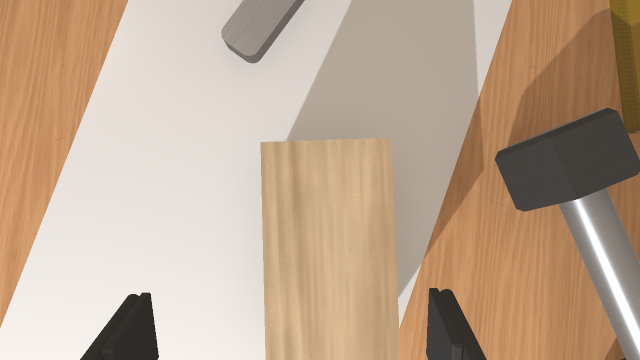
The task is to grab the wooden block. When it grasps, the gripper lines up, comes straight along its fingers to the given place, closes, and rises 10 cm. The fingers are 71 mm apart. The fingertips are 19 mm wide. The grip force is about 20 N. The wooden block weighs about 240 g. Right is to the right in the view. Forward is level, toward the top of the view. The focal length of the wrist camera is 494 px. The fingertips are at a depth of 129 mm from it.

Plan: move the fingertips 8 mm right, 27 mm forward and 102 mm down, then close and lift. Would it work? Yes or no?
Yes

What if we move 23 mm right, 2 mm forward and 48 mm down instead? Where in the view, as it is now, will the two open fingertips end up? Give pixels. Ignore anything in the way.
(265, 289) and (463, 286)

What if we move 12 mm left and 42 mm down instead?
(162, 297) and (367, 294)

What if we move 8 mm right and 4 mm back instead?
(184, 340) and (456, 336)

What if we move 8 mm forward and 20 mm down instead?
(178, 283) and (413, 279)
